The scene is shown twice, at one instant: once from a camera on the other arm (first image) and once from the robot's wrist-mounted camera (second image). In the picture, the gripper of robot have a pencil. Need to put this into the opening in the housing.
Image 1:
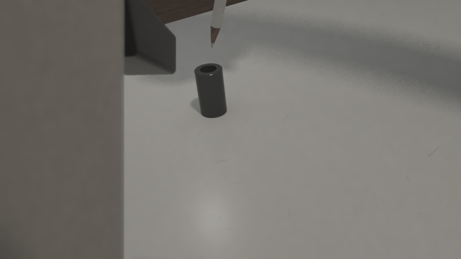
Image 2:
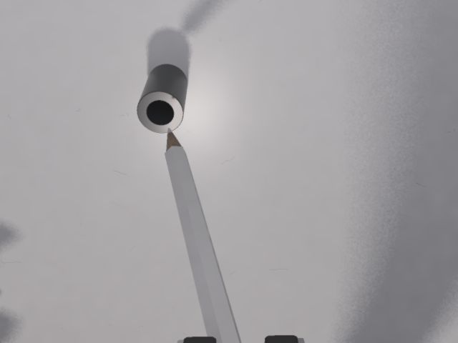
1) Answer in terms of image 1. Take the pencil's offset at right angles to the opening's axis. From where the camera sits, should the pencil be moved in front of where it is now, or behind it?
in front
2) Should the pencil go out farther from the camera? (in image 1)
No
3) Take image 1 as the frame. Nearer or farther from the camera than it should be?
farther
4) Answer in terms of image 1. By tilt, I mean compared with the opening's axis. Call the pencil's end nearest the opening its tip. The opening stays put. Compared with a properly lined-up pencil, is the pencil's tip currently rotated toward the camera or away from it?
The tip is rotated 2° away from the camera.
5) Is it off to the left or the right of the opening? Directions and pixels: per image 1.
right
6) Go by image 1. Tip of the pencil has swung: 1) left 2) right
1
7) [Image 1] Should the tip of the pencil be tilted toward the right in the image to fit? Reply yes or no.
yes
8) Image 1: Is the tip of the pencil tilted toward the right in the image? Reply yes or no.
no
